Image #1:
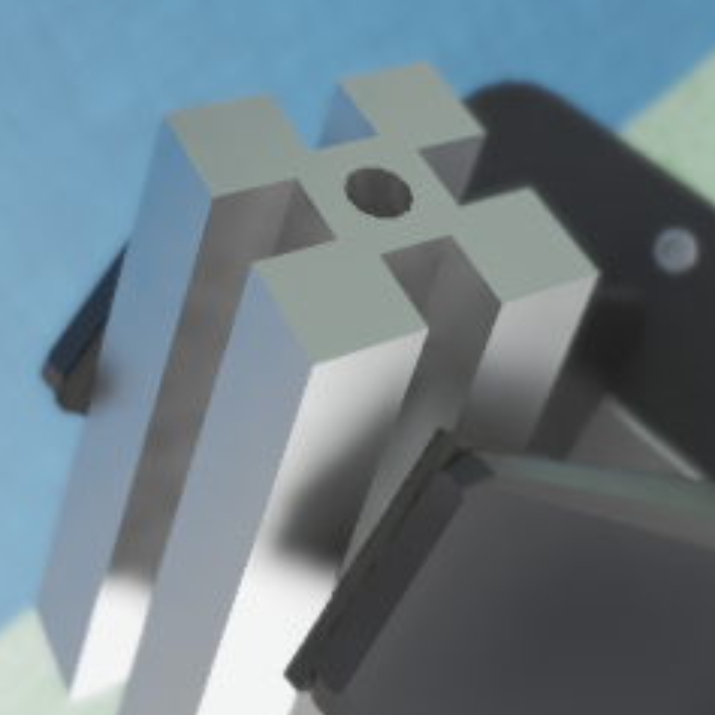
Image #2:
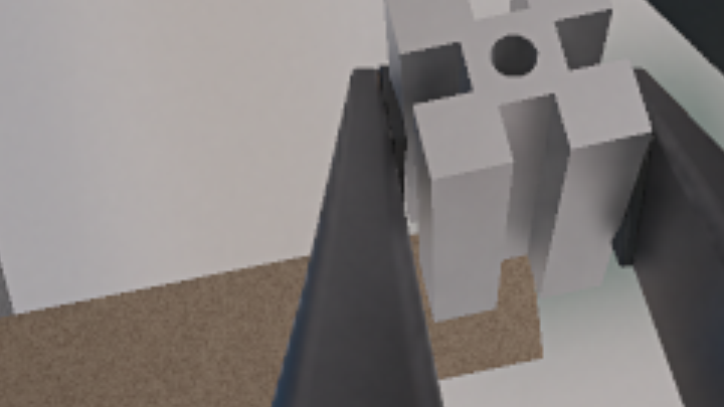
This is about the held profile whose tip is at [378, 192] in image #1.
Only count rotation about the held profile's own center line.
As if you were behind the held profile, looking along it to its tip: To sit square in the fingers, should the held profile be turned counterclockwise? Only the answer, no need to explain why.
no
